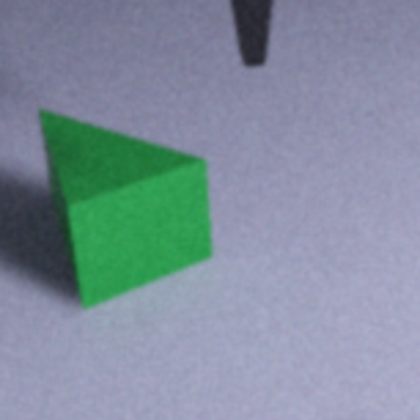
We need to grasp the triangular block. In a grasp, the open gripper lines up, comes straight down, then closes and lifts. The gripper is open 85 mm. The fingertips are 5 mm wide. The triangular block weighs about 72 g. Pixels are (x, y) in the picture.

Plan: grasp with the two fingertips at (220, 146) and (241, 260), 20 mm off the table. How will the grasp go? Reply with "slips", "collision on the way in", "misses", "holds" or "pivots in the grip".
misses
